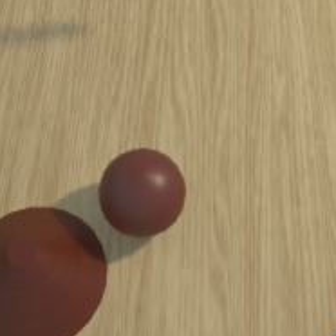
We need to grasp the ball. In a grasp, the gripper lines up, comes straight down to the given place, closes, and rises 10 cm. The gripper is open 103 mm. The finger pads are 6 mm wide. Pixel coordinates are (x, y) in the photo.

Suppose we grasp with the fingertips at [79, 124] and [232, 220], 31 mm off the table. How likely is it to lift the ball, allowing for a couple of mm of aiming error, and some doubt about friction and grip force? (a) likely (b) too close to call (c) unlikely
b
